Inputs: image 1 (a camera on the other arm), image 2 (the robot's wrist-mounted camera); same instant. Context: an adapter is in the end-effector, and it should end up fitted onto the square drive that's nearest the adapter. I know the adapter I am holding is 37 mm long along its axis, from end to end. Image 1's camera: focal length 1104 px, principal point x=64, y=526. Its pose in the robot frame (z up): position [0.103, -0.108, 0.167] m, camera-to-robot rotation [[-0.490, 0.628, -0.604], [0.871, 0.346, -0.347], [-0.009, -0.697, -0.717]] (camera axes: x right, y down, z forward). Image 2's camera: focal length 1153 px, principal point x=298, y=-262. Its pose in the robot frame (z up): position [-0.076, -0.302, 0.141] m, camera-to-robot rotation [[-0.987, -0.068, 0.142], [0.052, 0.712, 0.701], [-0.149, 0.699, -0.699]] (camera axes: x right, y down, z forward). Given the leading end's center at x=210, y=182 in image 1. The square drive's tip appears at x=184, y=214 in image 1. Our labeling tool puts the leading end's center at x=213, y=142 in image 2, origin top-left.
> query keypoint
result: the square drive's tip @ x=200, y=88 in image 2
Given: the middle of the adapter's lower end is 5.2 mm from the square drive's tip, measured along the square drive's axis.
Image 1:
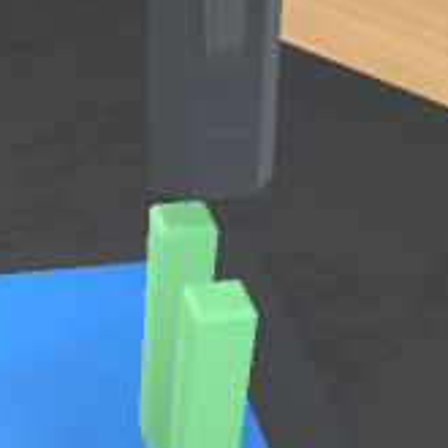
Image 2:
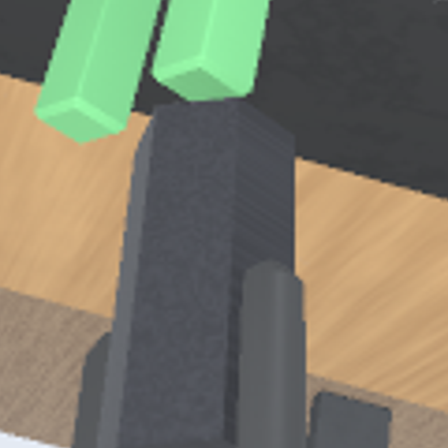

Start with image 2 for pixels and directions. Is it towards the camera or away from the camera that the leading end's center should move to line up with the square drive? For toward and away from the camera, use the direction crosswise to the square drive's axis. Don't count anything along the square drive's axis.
Towards

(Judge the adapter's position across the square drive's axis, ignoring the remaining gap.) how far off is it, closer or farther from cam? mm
farther, 2.5 mm

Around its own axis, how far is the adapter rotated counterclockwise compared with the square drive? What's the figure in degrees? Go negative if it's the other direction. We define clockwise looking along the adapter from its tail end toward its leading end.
0

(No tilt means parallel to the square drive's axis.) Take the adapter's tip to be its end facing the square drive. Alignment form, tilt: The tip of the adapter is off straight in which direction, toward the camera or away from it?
The tip is off straight by 9° away from the camera.

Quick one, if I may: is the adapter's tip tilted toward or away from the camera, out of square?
Away

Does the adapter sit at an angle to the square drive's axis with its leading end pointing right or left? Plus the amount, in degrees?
7° left

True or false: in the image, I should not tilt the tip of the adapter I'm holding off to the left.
True

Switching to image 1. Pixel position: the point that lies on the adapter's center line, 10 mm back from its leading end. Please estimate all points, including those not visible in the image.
x=212, y=117

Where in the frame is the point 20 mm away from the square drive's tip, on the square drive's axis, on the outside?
x=193, y=93

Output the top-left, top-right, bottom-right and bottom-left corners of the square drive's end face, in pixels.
x=155, y=203, x=202, y=199, x=213, y=224, x=165, y=229

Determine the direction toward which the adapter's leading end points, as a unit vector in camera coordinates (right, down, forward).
[0.05, 0.83, 0.56]

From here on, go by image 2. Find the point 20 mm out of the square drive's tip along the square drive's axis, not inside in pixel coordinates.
x=162, y=250

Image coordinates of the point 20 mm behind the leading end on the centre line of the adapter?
x=203, y=303

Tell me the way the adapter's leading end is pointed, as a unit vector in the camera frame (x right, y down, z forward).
[0.00, -0.60, 0.80]

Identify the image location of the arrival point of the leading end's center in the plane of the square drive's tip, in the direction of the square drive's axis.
x=222, y=103

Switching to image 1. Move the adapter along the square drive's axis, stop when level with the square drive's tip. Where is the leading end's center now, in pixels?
x=208, y=211

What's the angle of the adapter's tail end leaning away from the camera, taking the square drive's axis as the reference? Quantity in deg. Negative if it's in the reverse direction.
11

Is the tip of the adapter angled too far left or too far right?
Too far right

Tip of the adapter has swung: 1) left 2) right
2
